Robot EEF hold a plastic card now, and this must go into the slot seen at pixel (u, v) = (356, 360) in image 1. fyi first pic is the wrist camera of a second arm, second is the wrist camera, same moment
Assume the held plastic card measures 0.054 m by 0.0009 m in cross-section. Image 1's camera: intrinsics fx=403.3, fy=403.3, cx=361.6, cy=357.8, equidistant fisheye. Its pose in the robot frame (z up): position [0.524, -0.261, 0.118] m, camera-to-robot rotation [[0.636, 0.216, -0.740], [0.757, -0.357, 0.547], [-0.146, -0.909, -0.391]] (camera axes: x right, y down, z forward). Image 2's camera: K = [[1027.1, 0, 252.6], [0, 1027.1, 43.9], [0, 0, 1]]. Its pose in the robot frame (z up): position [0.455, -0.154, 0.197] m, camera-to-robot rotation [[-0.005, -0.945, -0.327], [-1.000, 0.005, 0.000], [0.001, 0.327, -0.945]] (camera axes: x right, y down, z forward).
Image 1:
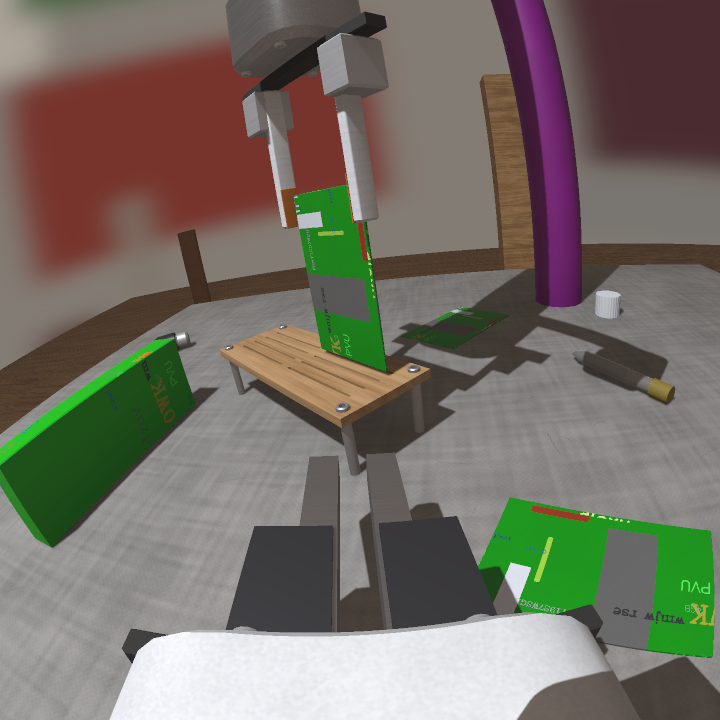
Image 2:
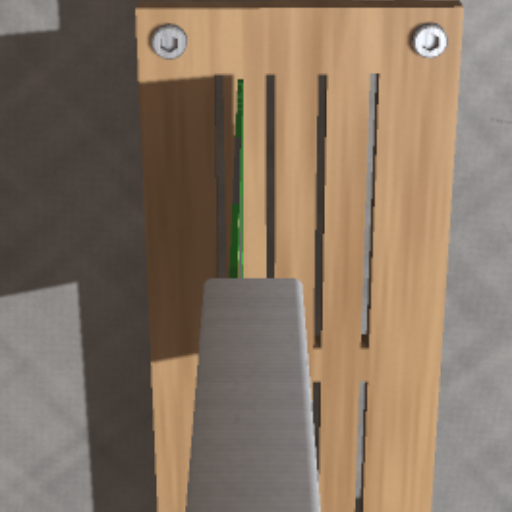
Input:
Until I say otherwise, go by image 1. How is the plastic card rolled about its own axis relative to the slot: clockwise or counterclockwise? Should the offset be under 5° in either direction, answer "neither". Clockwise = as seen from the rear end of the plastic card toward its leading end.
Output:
neither

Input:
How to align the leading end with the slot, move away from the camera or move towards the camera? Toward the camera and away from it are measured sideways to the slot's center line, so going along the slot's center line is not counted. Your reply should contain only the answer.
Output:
away
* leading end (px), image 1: [351, 359]
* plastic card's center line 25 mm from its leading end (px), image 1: [343, 313]
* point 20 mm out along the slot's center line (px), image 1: [350, 325]
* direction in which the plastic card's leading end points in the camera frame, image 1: [0.14, 0.91, 0.39]
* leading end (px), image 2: [241, 223]
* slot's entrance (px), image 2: [221, 218]
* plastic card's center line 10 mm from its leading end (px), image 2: [240, 253]
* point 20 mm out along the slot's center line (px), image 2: [217, 280]
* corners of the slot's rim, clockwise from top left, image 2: [214, 78], [223, 78], [227, 345], [219, 345]
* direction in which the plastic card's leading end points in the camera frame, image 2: [0.00, -0.33, 0.95]
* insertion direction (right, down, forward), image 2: [0.00, -0.33, 0.95]
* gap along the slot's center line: 3 mm
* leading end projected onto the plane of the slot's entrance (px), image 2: [241, 216]
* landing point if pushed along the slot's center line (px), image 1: [352, 363]

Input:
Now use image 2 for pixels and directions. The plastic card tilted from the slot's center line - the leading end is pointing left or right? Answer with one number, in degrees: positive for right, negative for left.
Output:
0
